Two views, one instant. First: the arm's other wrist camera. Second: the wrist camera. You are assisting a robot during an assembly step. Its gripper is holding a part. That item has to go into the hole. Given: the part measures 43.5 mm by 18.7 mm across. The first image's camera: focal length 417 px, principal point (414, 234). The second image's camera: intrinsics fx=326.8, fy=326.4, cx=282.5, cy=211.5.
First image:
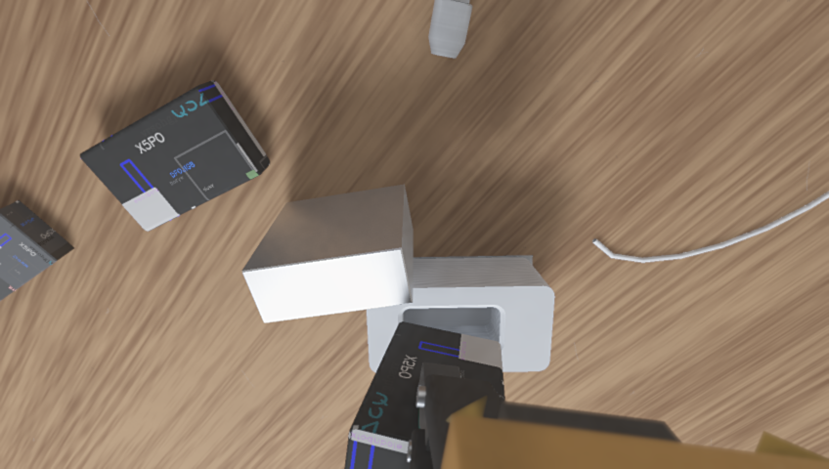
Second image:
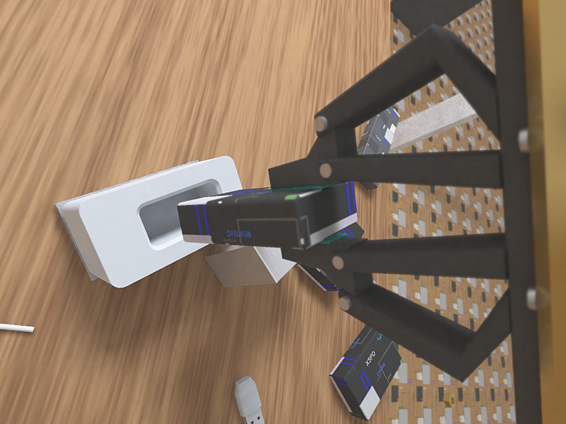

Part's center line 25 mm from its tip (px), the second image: (251, 212)
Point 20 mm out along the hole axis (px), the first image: (455, 353)
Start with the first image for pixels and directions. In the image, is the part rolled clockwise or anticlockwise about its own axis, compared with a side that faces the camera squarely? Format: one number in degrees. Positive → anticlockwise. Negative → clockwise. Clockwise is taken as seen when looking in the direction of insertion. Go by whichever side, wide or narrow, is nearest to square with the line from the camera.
-0.3
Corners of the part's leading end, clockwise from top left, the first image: (400, 321), (499, 342), (491, 379), (394, 357)
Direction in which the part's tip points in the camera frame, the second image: [-0.79, 0.02, 0.62]
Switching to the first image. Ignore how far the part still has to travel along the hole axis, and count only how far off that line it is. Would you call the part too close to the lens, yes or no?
Yes
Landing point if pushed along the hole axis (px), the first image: (442, 326)
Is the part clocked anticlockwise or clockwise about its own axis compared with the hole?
Clockwise
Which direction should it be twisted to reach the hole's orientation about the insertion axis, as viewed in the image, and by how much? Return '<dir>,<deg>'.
counterclockwise,9.4
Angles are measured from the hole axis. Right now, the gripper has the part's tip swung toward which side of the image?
Right
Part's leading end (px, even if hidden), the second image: (215, 213)
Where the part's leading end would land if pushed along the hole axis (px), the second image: (195, 213)
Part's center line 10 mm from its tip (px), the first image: (443, 362)
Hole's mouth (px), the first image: (451, 330)
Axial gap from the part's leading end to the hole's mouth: 21.6 mm
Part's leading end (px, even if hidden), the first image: (445, 350)
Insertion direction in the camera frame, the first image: [0.00, -0.26, 0.97]
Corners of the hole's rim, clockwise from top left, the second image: (138, 209), (215, 180), (227, 215), (154, 248)
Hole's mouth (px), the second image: (186, 212)
